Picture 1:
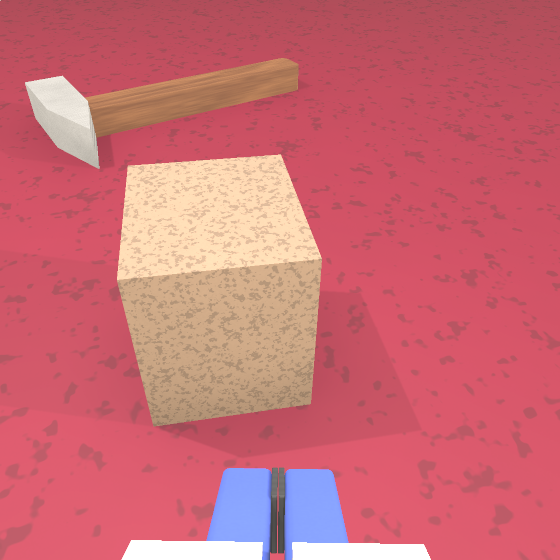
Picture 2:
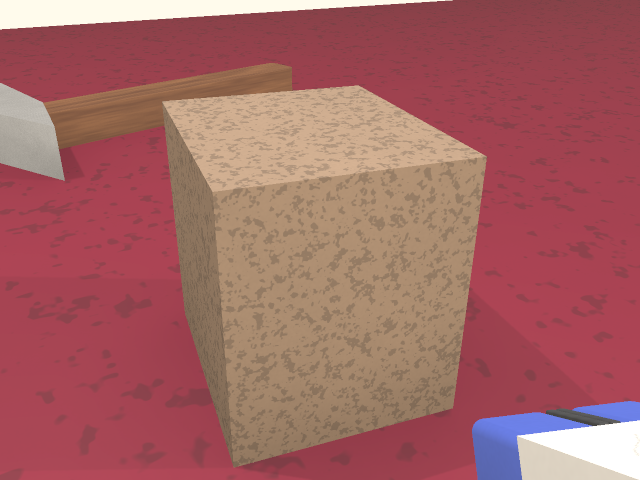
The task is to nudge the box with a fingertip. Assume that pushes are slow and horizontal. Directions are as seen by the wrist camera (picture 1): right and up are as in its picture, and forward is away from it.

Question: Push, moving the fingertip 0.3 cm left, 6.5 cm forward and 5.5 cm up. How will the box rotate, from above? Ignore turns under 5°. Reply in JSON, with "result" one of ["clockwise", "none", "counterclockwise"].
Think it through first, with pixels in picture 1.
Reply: The push goes from (278, 493) to (269, 275).
In picture 1, it goes mostly up.
The center of mass is at (219, 285). Projected to the push's height, it's at (217, 258).
The push's line passes right of the center of mass.
Pushing up, right of the center of mass, turns it counterclockwise.
Answer: {"result": "counterclockwise"}

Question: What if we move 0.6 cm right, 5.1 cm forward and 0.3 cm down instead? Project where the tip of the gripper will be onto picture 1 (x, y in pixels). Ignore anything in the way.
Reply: (297, 442)

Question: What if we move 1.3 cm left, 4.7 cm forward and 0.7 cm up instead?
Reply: (240, 416)

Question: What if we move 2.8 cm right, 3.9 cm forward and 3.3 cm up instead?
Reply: (366, 341)

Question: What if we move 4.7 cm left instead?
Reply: (87, 493)

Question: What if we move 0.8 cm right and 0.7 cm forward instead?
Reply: (307, 482)

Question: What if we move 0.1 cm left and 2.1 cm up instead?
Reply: (272, 409)

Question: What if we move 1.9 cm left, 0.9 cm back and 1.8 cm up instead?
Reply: (194, 429)
